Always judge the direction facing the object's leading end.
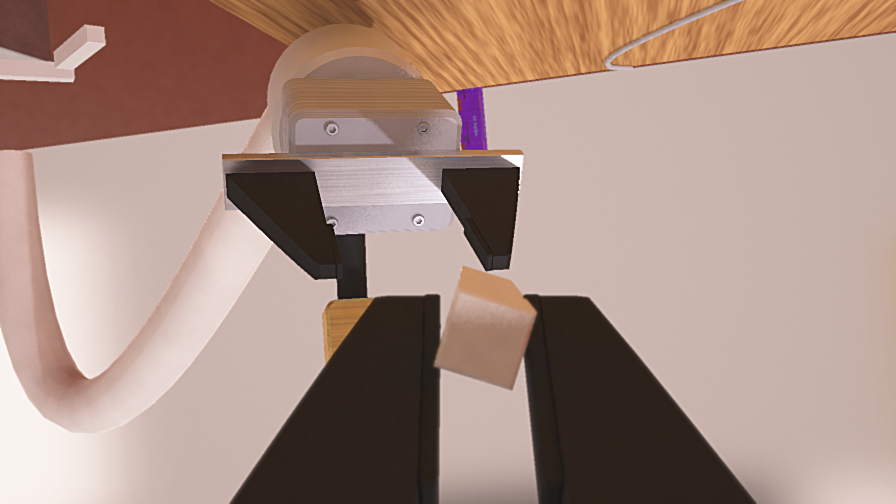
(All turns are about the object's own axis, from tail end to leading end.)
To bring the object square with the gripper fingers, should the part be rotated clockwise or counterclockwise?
Clockwise

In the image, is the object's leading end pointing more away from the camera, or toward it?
Away

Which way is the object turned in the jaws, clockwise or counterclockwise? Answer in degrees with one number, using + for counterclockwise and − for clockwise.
17
